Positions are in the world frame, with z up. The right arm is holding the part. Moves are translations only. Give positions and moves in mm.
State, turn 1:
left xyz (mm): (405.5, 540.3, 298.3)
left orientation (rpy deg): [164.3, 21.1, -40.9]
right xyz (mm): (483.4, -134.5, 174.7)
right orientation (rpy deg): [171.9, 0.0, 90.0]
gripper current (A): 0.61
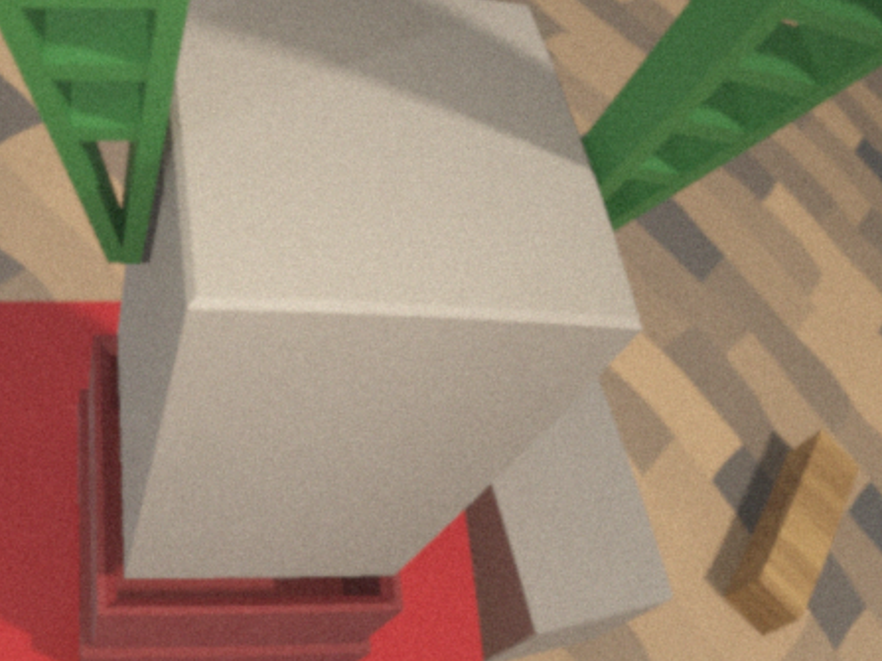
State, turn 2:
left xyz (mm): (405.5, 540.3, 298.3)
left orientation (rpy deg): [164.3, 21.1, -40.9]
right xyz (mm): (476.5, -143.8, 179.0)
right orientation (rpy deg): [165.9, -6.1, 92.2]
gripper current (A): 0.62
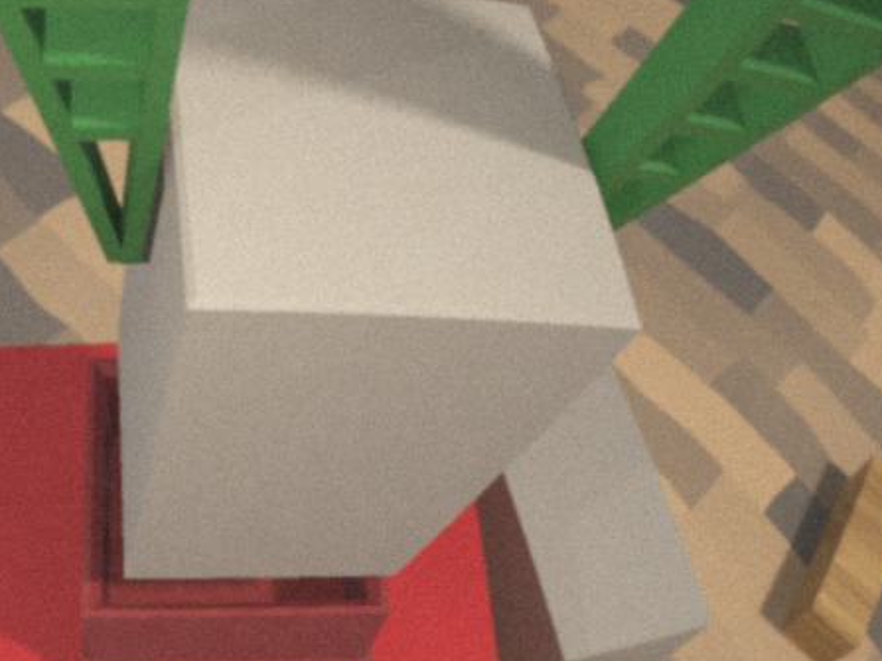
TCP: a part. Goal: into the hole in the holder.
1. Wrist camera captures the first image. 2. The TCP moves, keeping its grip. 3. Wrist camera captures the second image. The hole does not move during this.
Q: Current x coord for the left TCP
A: 405.5 mm

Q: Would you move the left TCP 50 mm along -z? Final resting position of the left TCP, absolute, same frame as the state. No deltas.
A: (405.5, 540.3, 248.3)

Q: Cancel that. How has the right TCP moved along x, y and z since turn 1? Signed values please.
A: (-6.9, -9.3, 4.3)
